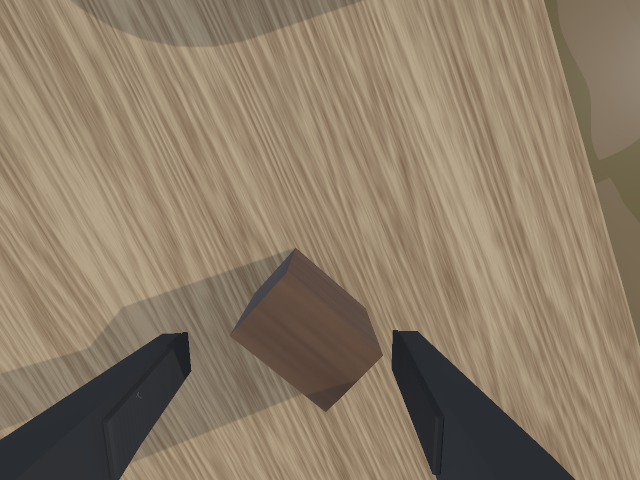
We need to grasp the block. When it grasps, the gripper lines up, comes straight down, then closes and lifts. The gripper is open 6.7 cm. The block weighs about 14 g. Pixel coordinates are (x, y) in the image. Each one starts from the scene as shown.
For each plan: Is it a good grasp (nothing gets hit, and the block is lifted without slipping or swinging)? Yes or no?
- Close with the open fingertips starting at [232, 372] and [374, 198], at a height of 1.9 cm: Yes
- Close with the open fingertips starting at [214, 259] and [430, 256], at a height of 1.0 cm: No
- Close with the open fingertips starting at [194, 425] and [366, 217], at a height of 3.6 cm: No
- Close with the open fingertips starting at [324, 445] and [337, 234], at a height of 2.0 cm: Yes
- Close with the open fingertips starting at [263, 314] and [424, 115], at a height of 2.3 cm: No
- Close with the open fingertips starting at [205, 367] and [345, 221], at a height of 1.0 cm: Yes
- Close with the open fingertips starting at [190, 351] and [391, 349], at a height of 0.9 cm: No
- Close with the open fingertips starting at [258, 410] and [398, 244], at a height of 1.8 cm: Yes
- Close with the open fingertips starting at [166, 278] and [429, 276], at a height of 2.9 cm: No
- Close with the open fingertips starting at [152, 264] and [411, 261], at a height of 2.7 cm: No
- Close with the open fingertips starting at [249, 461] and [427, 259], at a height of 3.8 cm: No
